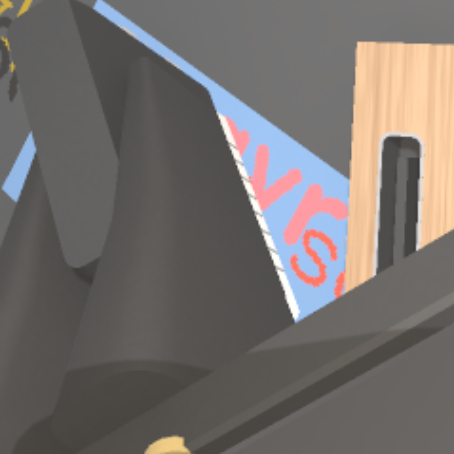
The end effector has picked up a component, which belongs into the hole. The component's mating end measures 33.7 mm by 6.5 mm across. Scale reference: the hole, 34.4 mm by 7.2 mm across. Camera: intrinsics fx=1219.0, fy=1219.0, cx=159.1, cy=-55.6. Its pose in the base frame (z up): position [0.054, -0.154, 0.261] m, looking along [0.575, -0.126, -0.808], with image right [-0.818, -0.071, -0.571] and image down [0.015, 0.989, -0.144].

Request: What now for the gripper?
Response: Tilt the component's tail end 16° down in the image and 4° away from the camera, pivoting on its leading end. Twist it 35° clockwise, as seen from its tail end. Shift the component 5 mm down in the image and 2 mm toward the camera. Then push it straight in.

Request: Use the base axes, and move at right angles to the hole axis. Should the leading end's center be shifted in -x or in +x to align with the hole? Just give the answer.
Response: -x

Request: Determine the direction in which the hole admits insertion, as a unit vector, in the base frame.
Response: [0.00, 0.00, -1.00]

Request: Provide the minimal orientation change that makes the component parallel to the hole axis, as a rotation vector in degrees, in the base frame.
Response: [-17, 1, 0]

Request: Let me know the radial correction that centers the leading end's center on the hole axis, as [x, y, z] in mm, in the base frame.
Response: [-2.5, 4.4, 0.0]

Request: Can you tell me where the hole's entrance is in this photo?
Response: [397, 235]

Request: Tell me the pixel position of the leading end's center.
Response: [242, 219]

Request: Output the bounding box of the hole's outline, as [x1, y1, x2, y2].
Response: [373, 134, 421, 340]

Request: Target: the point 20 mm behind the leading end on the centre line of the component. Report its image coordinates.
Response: [172, 179]

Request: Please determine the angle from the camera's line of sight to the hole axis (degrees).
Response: 24

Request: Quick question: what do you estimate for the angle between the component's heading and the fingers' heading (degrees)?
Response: 68

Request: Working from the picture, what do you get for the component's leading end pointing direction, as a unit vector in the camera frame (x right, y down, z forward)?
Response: [0.51, 0.43, 0.75]

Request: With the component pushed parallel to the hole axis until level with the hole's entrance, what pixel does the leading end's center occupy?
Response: [385, 208]

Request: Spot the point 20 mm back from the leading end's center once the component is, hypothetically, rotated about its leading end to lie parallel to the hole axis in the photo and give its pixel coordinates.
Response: [163, 224]

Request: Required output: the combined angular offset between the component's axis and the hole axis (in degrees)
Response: 17
